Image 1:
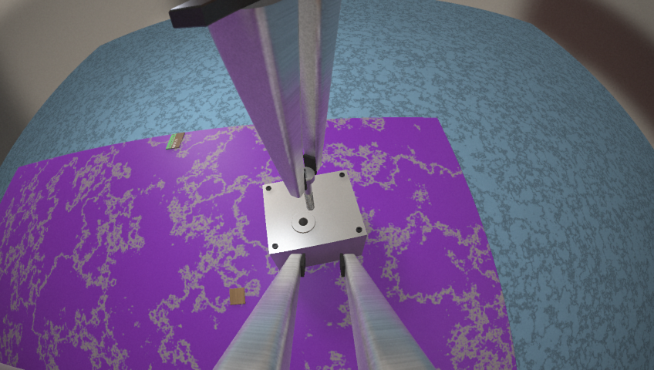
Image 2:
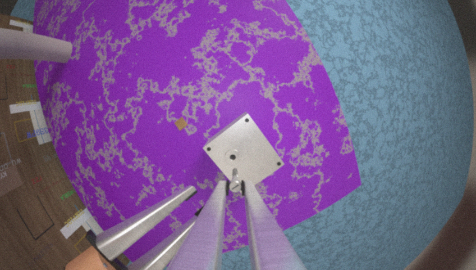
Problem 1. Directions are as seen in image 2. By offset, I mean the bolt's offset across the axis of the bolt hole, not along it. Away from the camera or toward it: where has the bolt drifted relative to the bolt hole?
Away from it
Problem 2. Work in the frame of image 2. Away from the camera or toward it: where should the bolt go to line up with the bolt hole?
Toward it
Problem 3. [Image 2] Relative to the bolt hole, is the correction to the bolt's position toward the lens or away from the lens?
Toward the lens
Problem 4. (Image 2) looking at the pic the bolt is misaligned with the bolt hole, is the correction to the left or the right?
to the left
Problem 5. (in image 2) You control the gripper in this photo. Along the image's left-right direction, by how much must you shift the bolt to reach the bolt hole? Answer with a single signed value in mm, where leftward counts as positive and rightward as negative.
+3 mm
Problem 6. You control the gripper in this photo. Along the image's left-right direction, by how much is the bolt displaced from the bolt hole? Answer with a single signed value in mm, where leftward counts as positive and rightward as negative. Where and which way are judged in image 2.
-3 mm
